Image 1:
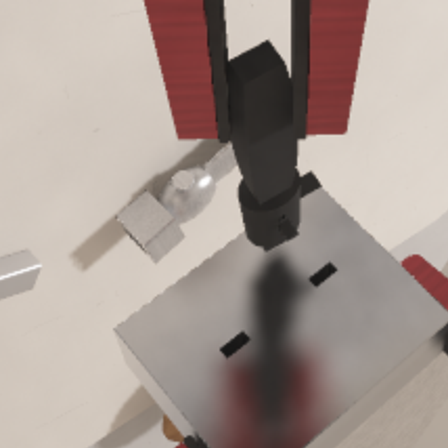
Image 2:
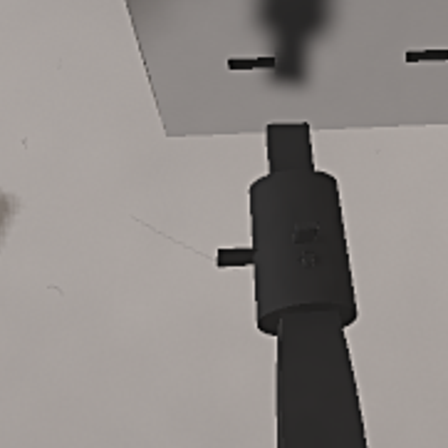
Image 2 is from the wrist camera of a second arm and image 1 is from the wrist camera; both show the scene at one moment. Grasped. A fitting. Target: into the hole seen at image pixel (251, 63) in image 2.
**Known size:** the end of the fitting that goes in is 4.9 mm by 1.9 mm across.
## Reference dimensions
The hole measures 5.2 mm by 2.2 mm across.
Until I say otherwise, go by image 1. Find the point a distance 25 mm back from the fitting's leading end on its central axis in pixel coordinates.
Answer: (268, 181)

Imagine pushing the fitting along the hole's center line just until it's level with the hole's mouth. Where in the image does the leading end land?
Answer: (274, 249)

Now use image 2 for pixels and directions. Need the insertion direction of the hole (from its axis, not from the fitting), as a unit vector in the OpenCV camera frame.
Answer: [-0.05, -0.79, 0.61]

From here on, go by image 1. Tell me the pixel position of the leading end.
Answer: (274, 241)

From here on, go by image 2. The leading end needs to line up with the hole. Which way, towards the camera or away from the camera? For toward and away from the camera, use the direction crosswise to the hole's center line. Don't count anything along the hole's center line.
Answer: towards

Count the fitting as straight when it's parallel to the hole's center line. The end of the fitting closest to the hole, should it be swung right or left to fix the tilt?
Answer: It should be swung right.

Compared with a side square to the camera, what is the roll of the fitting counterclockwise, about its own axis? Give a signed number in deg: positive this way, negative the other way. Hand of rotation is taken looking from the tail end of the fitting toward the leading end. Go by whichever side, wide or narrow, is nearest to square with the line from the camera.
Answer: -8.4

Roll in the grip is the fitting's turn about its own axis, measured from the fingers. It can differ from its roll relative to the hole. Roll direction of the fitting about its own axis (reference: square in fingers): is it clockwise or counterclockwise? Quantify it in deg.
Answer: 29.2° counterclockwise

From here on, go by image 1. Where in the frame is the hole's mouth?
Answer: (323, 274)

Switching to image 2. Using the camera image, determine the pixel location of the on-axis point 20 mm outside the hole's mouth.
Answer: (248, 232)

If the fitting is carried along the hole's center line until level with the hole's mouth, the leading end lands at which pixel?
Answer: (287, 104)

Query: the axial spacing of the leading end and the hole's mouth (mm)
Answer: 3.1

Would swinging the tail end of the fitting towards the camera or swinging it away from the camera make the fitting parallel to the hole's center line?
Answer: away

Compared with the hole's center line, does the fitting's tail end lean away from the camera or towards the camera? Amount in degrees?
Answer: 4.2° towards

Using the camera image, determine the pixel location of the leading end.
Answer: (287, 127)

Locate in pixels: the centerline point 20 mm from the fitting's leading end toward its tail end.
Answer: (304, 288)

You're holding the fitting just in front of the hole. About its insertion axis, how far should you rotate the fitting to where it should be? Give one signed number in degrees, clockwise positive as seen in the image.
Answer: -9.0°

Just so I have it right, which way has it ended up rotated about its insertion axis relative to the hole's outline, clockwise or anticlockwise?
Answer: Clockwise

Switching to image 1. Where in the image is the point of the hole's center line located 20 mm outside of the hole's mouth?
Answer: (327, 218)
